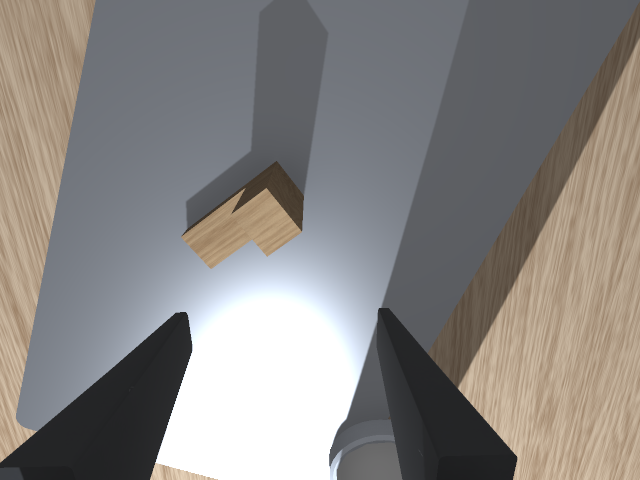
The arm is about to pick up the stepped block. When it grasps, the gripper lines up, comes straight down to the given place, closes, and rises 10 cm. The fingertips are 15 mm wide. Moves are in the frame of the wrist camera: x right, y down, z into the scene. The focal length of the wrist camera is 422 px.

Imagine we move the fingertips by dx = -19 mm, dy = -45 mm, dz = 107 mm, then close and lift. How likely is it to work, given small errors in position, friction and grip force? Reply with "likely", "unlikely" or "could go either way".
likely
